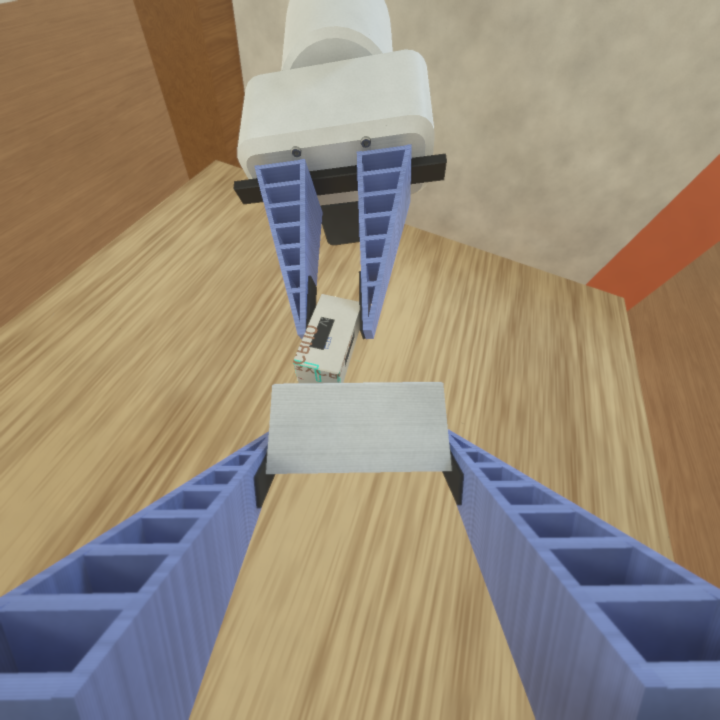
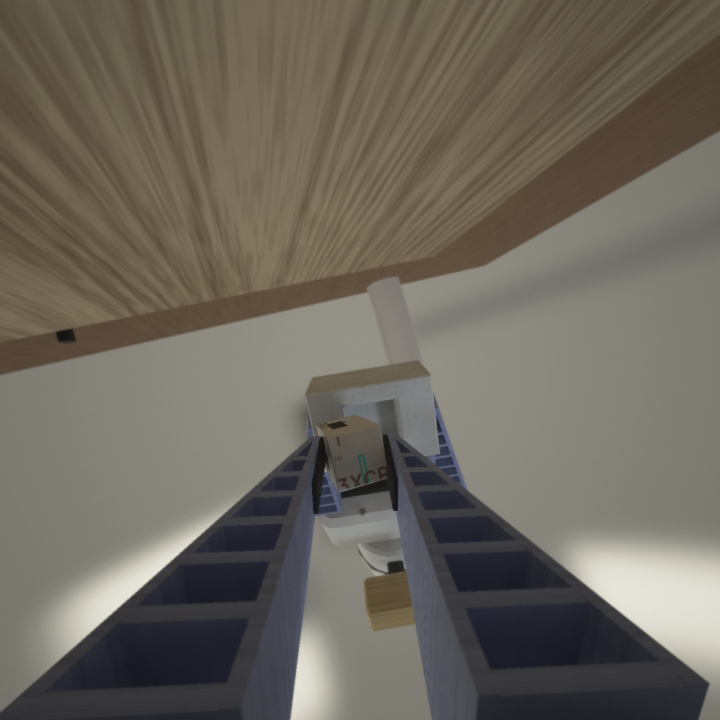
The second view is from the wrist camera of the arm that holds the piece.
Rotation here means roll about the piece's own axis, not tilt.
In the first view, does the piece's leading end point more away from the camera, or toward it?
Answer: Toward
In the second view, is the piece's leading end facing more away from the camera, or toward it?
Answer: Away
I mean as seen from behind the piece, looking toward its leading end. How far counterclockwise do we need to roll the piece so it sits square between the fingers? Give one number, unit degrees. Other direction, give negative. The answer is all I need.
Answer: -10
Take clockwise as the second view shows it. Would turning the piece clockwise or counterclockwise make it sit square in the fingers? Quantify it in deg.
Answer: Clockwise, 10°
